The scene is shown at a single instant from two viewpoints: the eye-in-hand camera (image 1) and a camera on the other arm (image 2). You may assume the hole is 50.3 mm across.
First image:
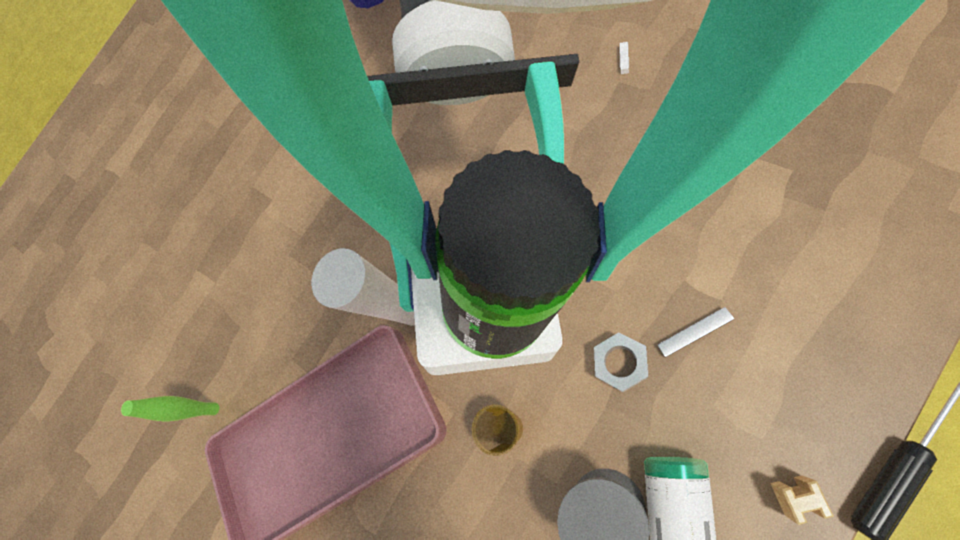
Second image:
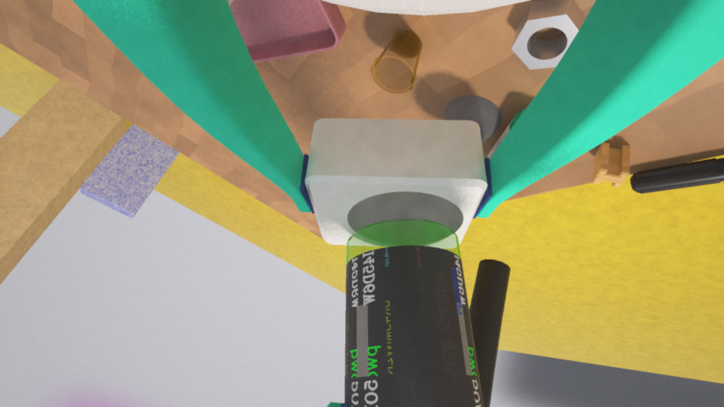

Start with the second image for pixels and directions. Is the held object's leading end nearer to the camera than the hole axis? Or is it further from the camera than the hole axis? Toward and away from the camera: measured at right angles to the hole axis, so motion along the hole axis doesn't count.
further
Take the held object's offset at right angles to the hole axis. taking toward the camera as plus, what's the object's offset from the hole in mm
-7 mm
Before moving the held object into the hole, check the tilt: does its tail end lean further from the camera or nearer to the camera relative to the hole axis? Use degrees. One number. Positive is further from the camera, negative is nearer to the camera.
1
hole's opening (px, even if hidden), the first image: (494, 296)
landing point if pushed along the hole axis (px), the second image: (401, 228)
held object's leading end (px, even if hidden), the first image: (494, 307)
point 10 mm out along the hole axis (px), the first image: (494, 290)
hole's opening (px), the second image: (404, 221)
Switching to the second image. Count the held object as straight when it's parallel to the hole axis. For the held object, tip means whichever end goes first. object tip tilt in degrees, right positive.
-4
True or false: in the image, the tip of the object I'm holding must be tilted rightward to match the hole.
True
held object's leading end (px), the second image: (401, 241)
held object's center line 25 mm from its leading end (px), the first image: (499, 291)
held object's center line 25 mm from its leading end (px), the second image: (405, 297)
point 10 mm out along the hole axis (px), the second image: (404, 242)
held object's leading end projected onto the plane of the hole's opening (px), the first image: (494, 310)
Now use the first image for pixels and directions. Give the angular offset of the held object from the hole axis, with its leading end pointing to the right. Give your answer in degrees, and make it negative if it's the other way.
-4
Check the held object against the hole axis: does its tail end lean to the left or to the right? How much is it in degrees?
4 degrees right
